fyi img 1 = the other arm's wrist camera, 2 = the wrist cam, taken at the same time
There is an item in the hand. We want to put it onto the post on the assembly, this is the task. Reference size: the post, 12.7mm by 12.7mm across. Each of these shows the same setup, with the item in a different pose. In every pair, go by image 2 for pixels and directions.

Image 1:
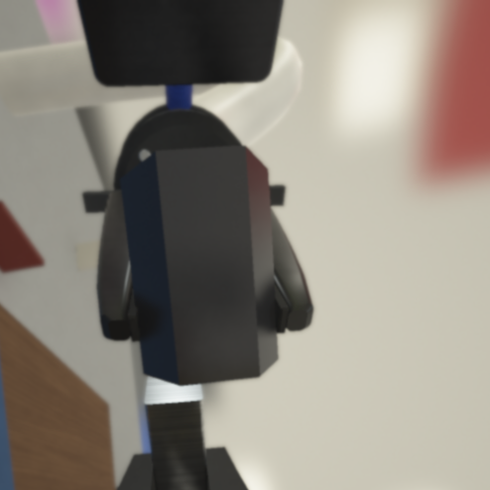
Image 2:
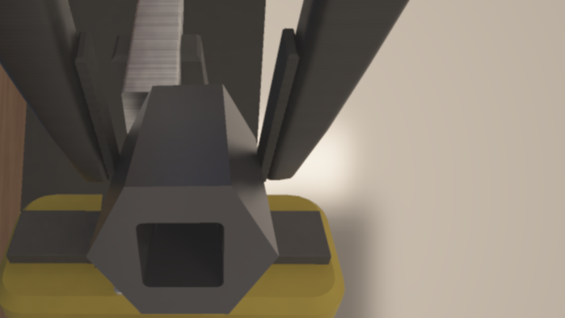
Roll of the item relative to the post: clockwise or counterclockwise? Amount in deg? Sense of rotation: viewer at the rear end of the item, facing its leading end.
Counterclockwise, 2°
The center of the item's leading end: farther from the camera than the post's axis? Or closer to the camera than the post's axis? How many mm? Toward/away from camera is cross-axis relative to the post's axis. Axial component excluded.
Farther, 2 mm
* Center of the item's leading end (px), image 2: x=189, y=138

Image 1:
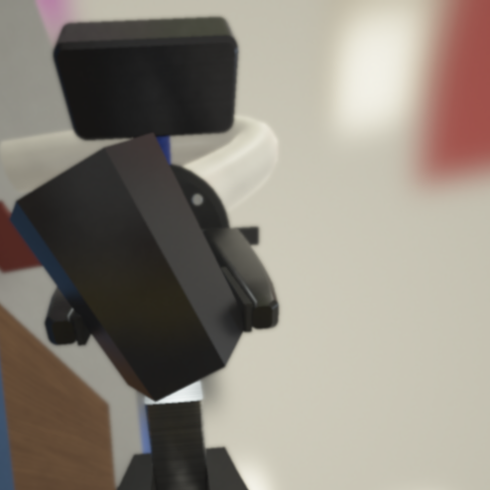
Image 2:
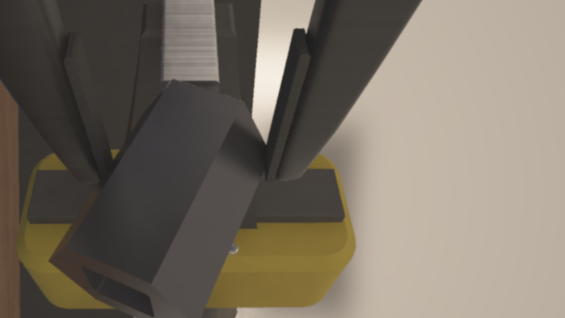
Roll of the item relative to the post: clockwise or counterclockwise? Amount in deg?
Counterclockwise, 1°
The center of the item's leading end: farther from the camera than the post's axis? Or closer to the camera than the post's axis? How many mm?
Farther, 1 mm
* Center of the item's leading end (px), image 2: x=206, y=130

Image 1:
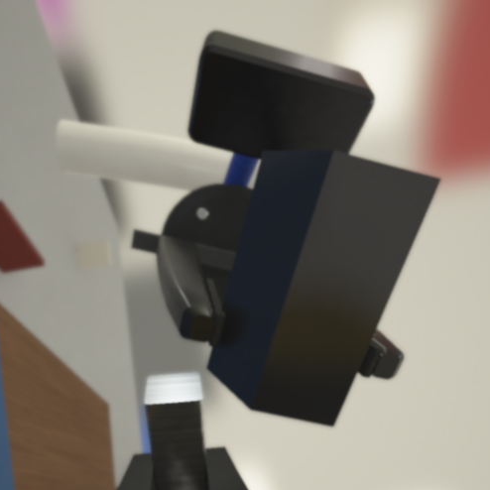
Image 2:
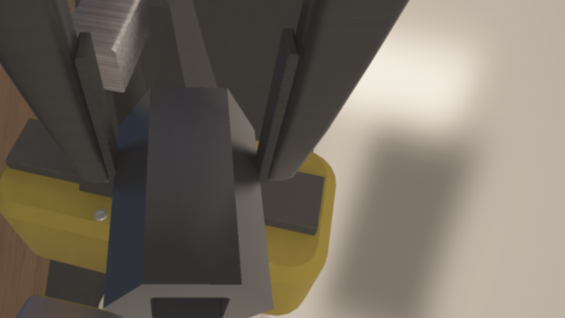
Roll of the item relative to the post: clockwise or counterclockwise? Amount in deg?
Clockwise, 5°
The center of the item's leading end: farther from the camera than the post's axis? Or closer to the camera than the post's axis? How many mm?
Farther, 1 mm
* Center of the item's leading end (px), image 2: x=186, y=127
